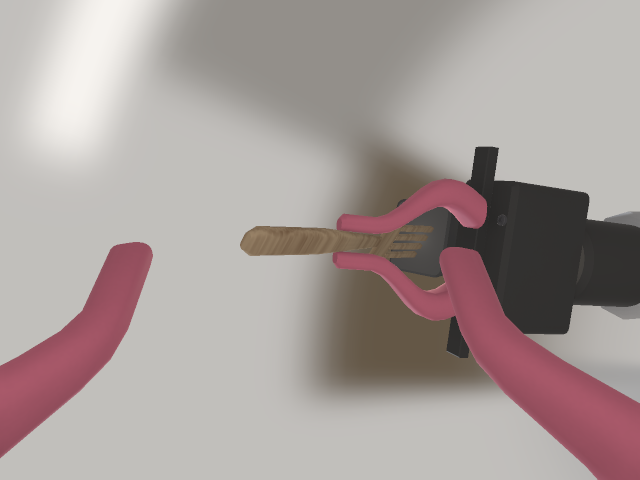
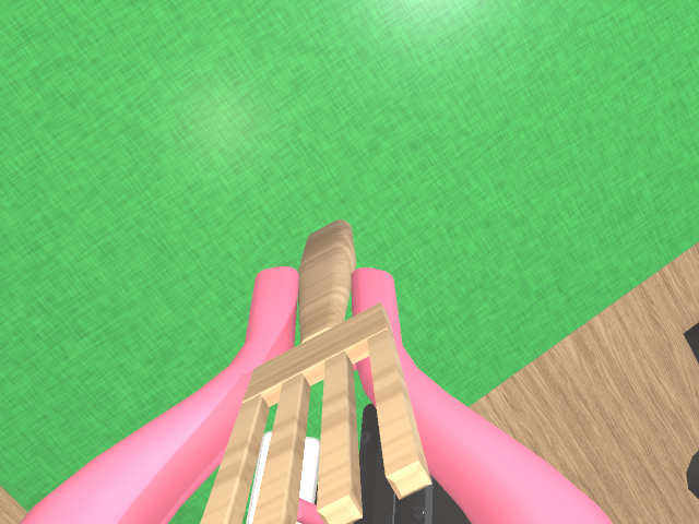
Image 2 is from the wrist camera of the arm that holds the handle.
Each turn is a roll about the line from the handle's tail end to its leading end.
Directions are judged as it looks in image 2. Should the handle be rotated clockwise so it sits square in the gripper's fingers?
yes
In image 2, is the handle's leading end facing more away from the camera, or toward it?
away
